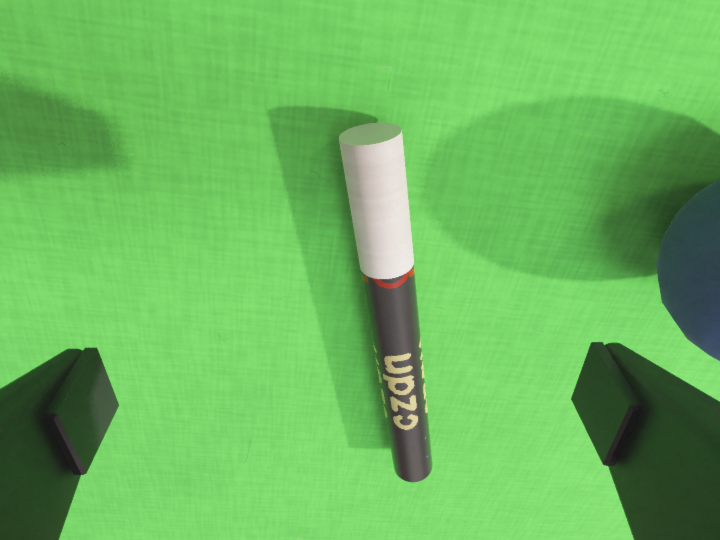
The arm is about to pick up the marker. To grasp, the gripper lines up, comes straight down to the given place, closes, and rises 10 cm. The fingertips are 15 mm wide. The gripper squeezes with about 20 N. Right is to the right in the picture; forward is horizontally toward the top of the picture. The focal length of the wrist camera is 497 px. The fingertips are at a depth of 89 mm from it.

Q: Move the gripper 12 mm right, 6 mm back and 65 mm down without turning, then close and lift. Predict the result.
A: It's held firmly, and lifts cleanly.
